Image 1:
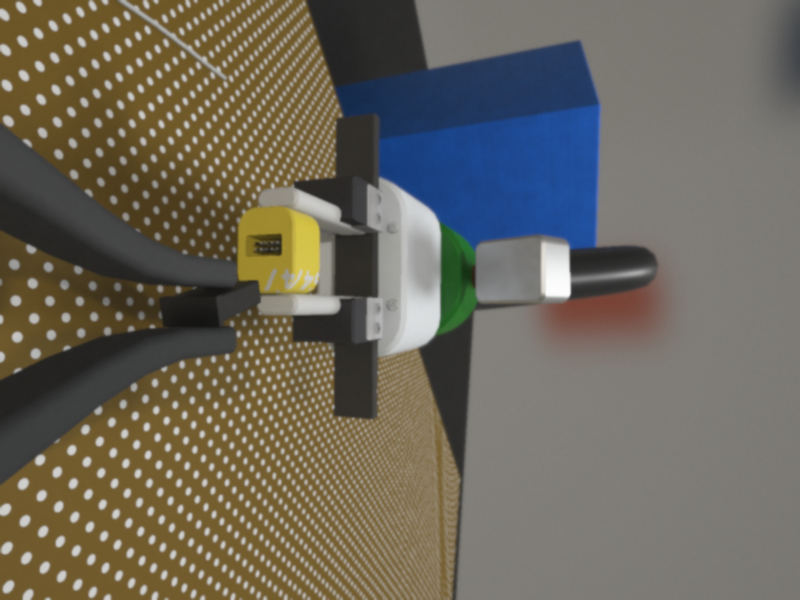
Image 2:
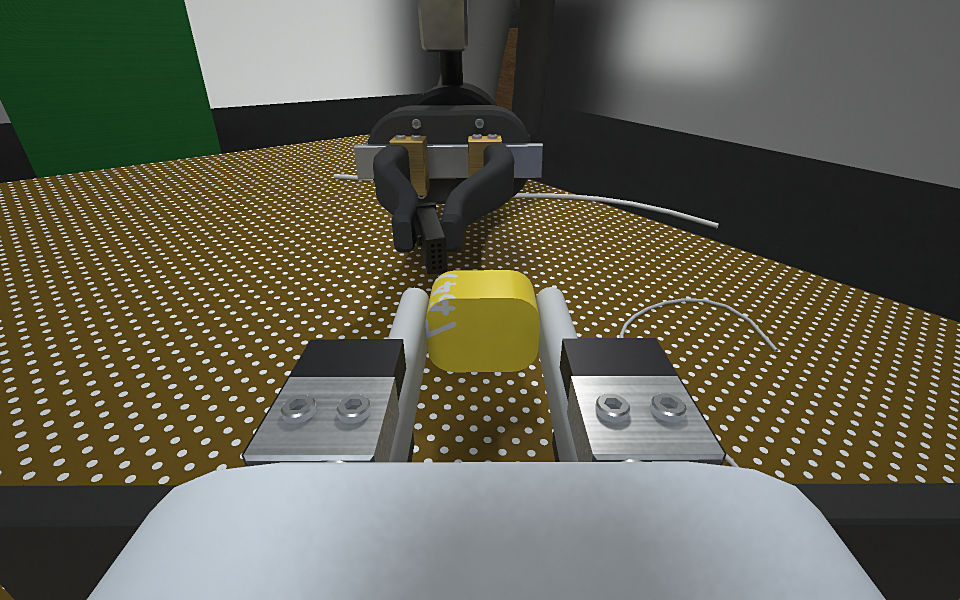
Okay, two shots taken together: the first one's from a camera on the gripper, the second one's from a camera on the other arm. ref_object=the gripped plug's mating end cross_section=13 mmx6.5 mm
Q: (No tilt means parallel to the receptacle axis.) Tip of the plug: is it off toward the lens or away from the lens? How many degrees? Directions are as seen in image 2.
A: Away from the lens, 7°
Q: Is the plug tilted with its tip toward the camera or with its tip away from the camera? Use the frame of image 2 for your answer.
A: It's tilted 7° with its tip away from the camera.
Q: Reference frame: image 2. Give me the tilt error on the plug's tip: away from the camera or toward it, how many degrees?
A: Away from the camera, 7°
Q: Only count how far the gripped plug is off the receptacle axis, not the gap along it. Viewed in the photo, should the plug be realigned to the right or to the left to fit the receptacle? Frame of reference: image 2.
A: Right
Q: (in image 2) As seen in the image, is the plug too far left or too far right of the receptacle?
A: Too far left
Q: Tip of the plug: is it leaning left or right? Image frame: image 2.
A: Right.
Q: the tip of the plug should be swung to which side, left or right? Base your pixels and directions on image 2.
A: left
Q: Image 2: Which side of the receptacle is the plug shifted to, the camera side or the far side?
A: The camera side, 4 mm.
